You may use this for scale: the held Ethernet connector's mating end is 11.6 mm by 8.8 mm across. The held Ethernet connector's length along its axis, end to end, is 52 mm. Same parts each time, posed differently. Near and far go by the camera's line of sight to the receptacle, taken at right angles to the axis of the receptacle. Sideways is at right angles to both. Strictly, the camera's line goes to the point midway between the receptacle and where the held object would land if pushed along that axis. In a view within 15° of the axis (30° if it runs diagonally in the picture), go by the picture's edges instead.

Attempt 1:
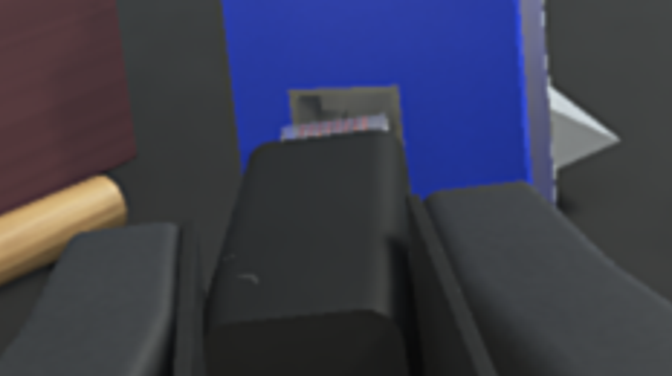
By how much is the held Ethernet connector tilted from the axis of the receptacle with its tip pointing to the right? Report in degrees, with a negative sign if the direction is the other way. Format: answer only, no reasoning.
-5.9
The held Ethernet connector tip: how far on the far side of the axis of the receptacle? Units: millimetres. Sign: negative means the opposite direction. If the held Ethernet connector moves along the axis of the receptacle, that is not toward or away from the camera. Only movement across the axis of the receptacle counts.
-2.0
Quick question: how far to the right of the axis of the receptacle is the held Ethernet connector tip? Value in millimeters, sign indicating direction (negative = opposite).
0.4
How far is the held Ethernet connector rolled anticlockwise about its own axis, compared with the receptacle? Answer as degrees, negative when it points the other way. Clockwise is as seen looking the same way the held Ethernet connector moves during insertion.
3.3
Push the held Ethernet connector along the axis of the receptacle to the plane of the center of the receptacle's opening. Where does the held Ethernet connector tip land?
[355, 108]

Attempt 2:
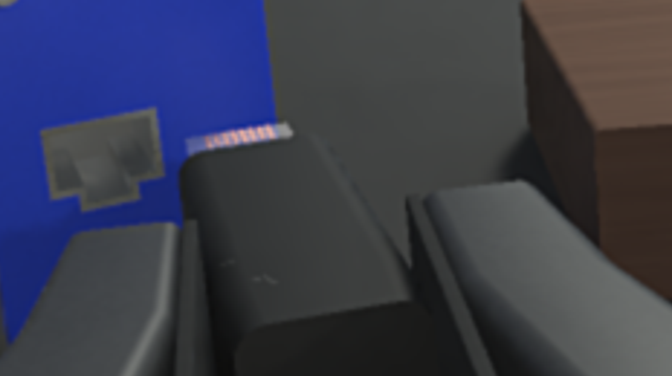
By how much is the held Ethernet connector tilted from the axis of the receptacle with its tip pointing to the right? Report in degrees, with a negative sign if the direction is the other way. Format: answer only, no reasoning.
7.9
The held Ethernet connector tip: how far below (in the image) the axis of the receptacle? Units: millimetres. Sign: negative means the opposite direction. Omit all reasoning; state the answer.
-1.2
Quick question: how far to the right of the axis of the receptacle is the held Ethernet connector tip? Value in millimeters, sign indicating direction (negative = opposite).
14.0
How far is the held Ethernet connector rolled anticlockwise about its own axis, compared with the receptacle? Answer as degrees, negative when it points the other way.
0.0
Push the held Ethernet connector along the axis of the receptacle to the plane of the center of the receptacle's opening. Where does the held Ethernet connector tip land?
[218, 133]

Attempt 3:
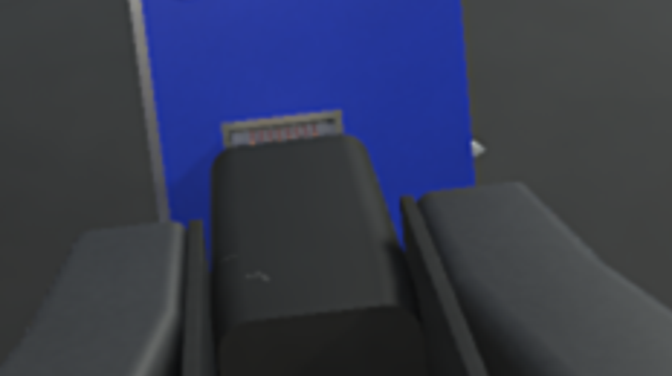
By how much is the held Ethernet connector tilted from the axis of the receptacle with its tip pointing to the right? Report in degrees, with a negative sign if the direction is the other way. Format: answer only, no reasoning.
0.0
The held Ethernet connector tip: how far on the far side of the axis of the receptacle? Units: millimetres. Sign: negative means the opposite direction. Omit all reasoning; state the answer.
0.0
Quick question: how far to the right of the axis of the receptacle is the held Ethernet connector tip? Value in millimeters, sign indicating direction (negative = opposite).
0.0
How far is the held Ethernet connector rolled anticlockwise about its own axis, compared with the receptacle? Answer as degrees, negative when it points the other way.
0.0
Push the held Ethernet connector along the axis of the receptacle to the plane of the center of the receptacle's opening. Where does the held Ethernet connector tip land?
[285, 152]

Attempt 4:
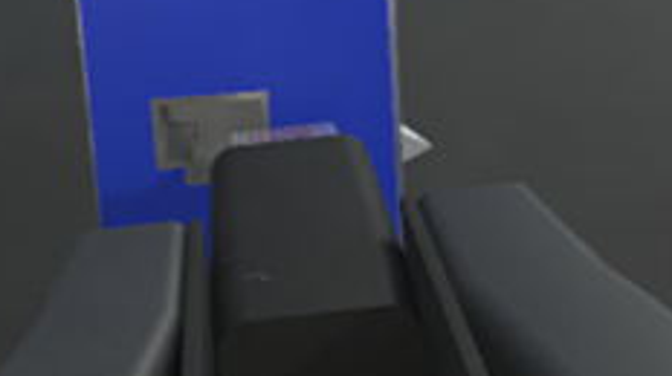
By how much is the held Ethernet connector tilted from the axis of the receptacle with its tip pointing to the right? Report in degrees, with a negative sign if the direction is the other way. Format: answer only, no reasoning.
-1.0
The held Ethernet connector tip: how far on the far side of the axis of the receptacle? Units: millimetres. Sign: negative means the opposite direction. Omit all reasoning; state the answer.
1.4
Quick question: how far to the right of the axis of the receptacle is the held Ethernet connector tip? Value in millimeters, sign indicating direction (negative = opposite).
8.4
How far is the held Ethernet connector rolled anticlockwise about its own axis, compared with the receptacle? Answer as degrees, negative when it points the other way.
2.3
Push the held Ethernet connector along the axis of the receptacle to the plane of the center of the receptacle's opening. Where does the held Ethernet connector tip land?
[283, 139]

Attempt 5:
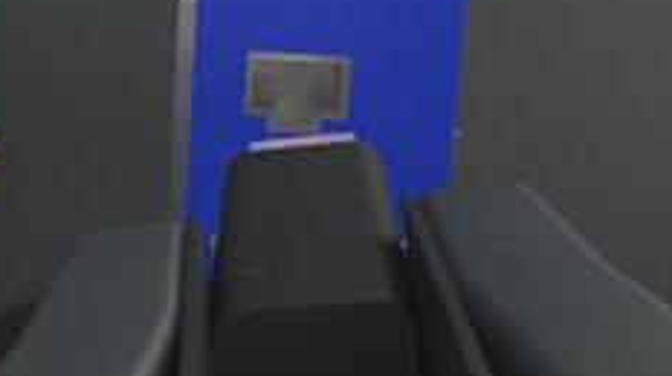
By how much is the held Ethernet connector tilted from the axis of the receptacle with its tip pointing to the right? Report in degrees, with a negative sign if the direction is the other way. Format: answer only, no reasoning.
1.5
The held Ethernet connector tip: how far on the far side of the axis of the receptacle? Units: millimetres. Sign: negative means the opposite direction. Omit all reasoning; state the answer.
1.5
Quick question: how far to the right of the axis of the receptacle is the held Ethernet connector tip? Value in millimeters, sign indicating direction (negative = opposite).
-0.4
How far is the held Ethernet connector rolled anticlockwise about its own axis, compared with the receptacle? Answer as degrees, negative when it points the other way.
9.7
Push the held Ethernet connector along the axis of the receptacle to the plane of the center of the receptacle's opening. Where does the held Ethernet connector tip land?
[295, 97]

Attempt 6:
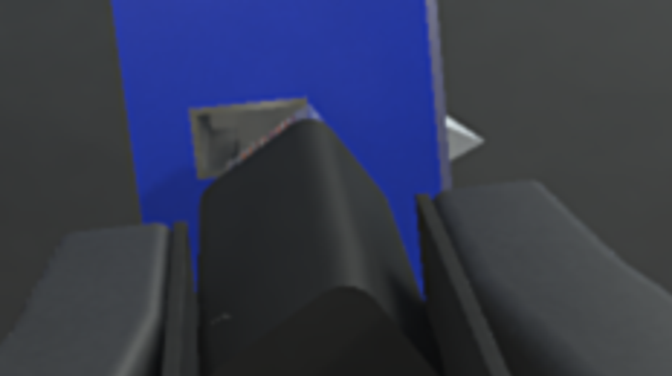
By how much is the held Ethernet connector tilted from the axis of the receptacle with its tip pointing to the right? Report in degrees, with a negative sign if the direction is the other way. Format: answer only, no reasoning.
-3.2
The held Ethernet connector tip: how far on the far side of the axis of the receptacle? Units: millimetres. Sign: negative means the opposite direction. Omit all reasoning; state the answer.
0.6
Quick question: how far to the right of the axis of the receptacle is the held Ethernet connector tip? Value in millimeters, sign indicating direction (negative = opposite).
3.9
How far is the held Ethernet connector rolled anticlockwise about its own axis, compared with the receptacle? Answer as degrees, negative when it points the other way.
31.4
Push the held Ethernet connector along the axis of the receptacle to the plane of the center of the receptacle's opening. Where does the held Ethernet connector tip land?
[285, 145]

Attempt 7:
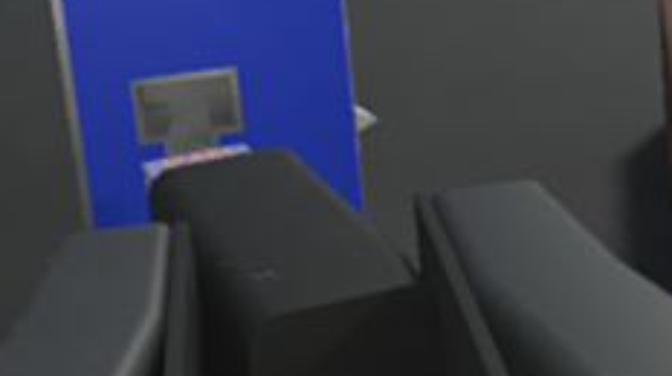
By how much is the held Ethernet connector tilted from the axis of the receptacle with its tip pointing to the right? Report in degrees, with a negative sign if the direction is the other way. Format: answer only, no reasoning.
-10.4
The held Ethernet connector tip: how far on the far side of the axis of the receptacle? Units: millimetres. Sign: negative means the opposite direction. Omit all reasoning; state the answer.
2.3
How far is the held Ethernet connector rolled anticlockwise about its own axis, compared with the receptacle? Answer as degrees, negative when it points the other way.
0.0
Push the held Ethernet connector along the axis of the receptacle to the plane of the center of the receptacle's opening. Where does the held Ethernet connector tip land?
[188, 123]

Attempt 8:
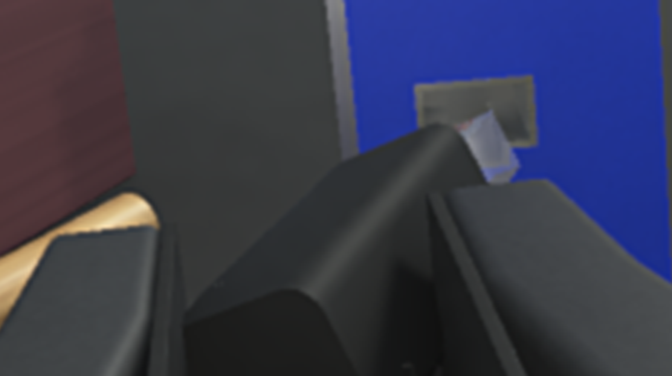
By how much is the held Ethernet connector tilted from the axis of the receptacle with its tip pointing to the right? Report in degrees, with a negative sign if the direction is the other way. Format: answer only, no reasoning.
19.7
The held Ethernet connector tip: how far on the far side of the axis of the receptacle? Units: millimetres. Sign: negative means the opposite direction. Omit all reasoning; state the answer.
1.1
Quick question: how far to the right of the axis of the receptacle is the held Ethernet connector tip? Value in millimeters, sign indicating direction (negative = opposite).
-2.8
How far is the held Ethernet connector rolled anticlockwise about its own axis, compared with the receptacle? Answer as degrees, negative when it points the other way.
24.4
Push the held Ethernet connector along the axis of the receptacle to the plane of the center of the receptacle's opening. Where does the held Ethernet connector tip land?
[454, 129]
